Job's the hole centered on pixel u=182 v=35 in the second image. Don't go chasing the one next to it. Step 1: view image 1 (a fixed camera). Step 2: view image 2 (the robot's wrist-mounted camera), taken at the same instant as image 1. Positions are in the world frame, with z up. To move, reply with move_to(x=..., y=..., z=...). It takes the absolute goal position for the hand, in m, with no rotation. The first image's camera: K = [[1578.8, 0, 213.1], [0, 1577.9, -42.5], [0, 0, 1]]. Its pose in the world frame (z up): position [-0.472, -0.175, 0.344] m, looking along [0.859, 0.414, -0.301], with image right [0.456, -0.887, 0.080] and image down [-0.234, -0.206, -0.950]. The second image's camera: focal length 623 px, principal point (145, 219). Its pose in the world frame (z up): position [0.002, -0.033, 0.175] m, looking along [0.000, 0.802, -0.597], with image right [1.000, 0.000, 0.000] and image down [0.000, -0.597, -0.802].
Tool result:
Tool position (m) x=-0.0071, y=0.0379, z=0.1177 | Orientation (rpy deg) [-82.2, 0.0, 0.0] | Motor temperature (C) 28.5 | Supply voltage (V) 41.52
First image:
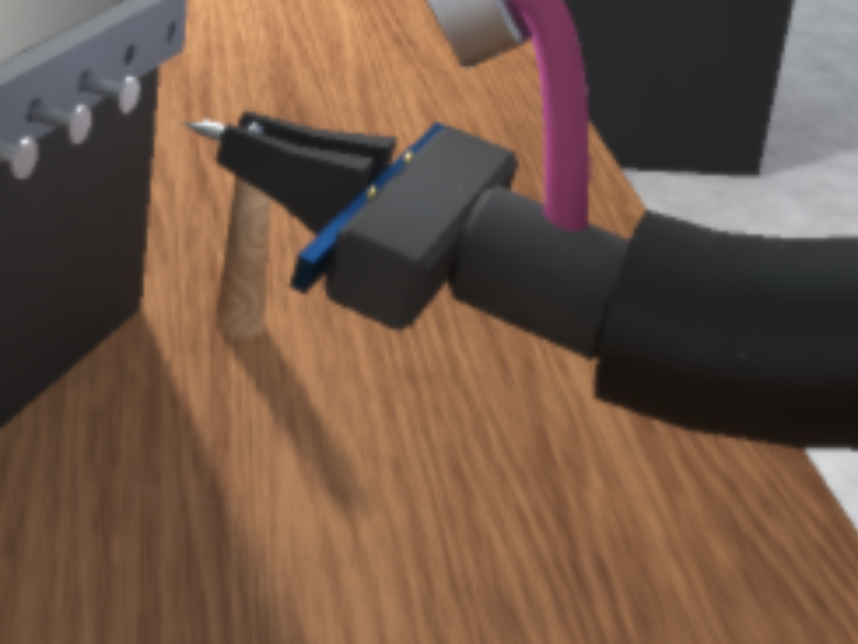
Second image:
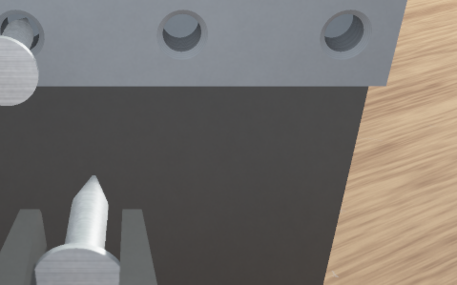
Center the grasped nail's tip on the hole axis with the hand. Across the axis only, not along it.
move_to(x=0.0089, y=0.0379, z=0.1305)
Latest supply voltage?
41.52 V
